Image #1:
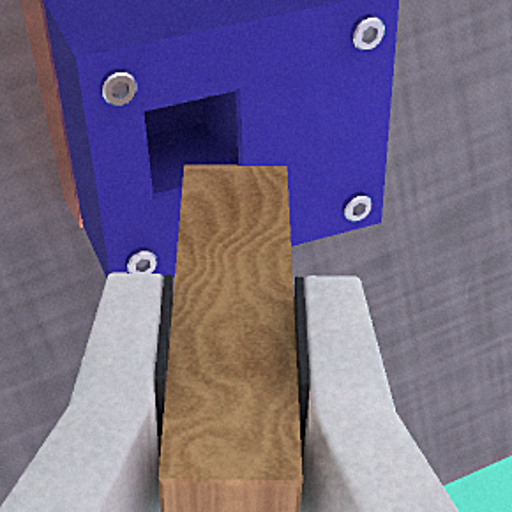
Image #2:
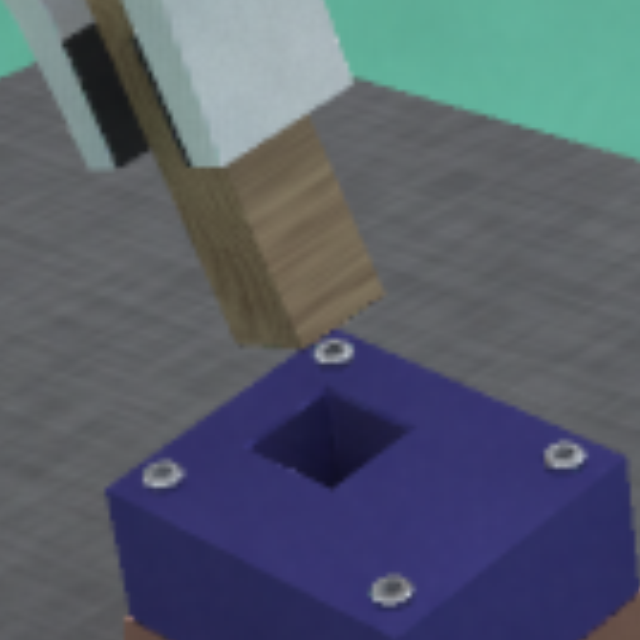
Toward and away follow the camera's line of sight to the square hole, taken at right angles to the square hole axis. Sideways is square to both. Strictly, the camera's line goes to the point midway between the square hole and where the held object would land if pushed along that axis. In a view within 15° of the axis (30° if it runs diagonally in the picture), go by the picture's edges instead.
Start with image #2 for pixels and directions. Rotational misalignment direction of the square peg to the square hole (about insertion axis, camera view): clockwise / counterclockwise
clockwise
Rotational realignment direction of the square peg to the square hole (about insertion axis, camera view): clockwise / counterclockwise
counterclockwise
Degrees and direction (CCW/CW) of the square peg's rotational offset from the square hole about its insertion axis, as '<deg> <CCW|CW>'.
2.9 CW
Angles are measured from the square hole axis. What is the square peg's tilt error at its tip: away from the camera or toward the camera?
The tip is off by 15.9° toward the camera.
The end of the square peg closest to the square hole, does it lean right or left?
It leans right.
